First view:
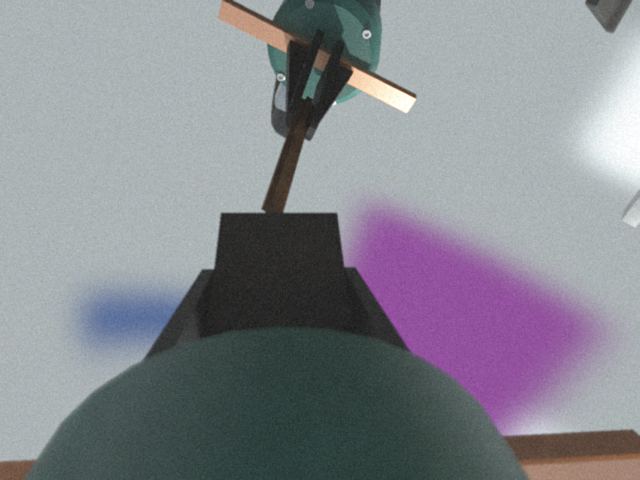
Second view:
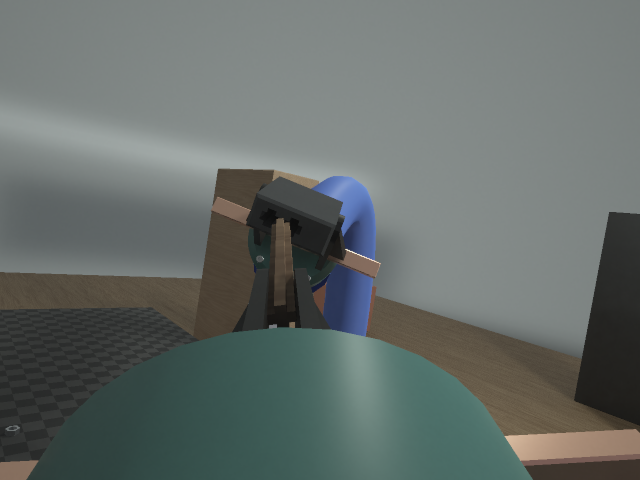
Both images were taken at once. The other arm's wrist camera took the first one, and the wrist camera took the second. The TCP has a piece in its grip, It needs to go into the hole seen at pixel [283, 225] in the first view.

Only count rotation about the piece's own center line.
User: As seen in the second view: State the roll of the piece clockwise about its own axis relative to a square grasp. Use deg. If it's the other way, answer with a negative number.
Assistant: -7
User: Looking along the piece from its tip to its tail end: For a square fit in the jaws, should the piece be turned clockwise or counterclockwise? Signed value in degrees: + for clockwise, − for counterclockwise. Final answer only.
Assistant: -7
